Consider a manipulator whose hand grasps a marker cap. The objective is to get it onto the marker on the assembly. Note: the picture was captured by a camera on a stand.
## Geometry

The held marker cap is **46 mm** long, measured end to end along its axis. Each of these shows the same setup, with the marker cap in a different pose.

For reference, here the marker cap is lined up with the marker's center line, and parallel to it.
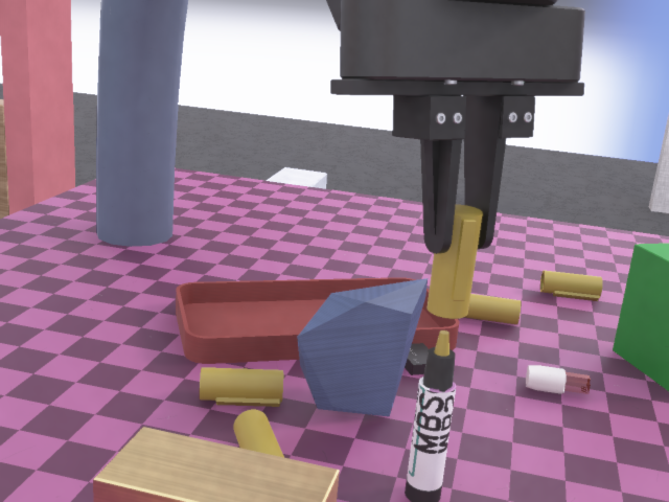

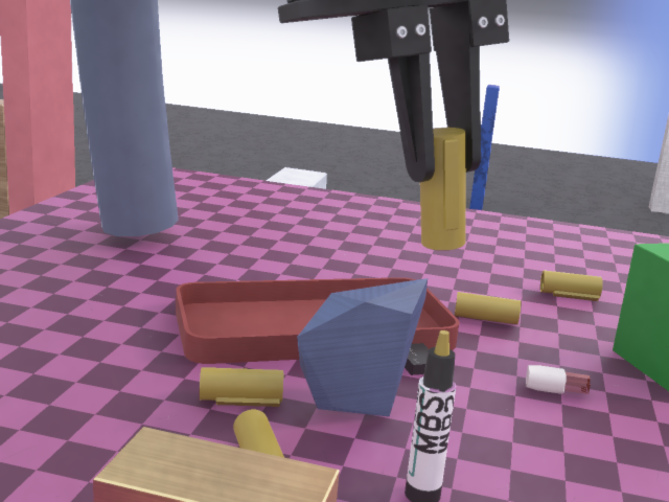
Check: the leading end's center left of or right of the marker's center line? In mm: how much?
left, 5.4 mm
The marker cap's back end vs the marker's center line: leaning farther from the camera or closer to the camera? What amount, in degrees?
closer, 2.9 deg
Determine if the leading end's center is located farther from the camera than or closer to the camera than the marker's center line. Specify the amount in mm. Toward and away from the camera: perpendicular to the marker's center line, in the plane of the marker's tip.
closer, 14.7 mm
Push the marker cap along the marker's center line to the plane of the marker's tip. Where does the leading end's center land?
[430, 344]
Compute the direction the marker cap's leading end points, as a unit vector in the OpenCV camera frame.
[0.06, 0.93, 0.35]

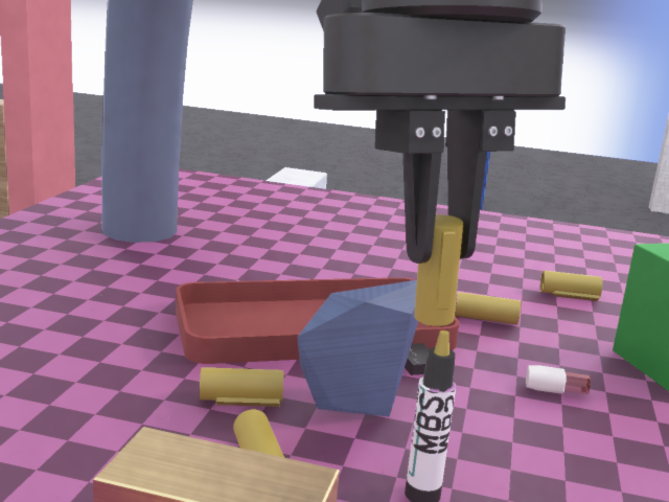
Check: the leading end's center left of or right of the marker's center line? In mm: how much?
left, 5.5 mm
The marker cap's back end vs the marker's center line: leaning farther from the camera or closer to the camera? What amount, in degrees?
closer, 3.4 deg
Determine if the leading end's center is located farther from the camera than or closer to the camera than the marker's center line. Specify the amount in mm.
farther, 7.8 mm
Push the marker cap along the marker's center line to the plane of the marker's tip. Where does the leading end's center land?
[433, 323]
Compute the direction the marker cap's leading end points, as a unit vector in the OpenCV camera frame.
[-0.03, 0.93, 0.37]

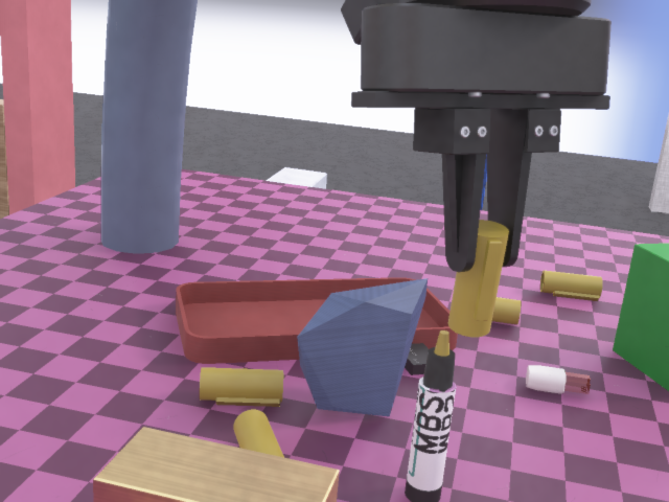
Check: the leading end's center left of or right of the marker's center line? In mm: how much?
right, 10.1 mm
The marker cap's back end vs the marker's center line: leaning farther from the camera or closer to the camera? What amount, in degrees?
closer, 5.9 deg
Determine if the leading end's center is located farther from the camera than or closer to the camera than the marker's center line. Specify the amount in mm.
closer, 8.8 mm
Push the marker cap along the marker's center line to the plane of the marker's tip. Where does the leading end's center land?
[466, 343]
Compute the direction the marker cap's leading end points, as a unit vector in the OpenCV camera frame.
[-0.08, 0.90, 0.42]

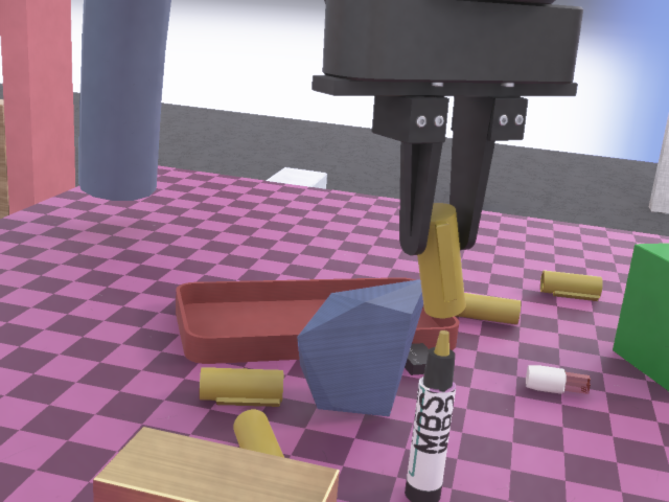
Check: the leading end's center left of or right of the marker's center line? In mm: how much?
left, 1.3 mm
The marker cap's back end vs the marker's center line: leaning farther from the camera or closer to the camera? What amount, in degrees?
closer, 10.5 deg
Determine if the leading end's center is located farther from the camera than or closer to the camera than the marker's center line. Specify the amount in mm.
closer, 2.4 mm
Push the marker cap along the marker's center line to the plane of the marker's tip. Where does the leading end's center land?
[441, 334]
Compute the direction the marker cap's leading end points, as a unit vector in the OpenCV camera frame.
[0.16, 0.88, 0.45]

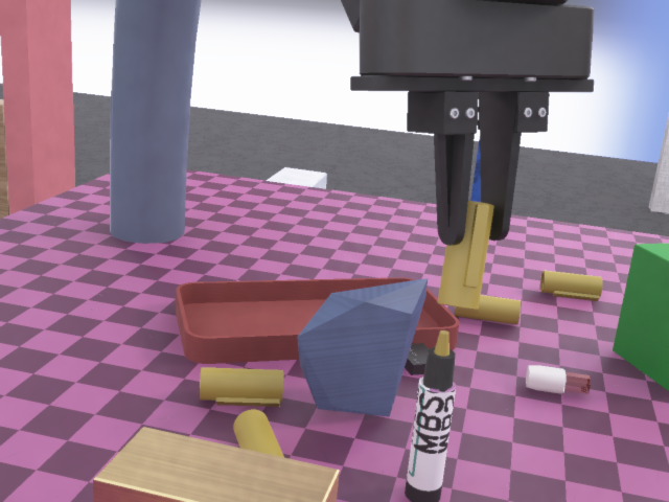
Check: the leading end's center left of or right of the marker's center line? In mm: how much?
right, 4.2 mm
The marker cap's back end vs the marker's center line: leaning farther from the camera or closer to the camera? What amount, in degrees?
farther, 20.0 deg
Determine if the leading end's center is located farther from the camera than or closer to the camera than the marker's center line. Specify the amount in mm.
farther, 2.0 mm
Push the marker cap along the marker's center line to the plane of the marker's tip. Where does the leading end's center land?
[454, 332]
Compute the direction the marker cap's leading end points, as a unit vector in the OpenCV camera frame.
[-0.15, 0.99, -0.01]

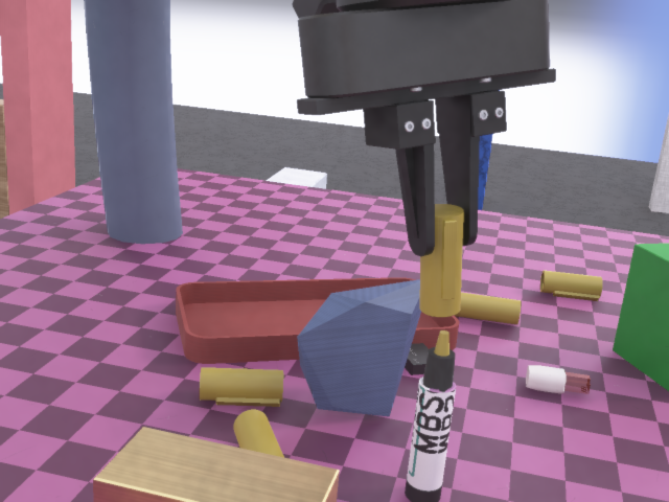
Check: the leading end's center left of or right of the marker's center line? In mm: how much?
left, 3.3 mm
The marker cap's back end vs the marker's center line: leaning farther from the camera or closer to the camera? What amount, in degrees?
closer, 3.8 deg
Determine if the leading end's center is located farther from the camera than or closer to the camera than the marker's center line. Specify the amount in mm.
farther, 3.9 mm
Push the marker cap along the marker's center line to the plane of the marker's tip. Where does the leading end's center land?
[437, 327]
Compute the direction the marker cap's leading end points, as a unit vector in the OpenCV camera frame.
[0.03, 0.93, 0.37]

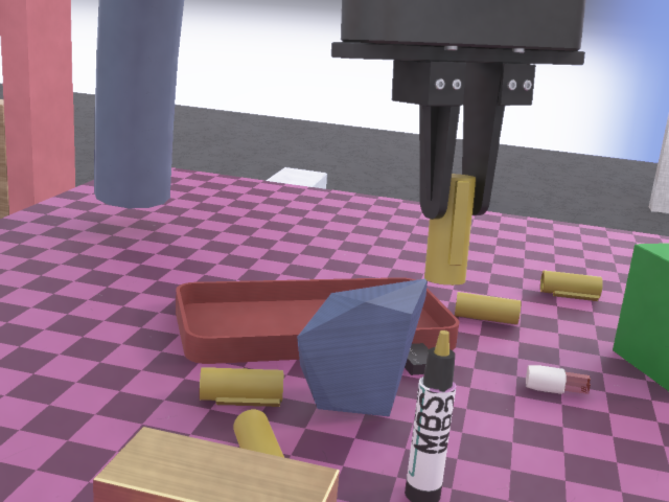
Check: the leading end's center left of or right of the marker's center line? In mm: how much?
left, 2.9 mm
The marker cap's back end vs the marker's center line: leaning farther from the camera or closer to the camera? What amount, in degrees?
farther, 7.2 deg
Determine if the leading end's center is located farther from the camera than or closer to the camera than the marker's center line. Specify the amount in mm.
farther, 3.4 mm
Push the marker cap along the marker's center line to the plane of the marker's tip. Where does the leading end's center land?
[438, 328]
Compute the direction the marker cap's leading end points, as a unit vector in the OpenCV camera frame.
[-0.06, 0.98, 0.20]
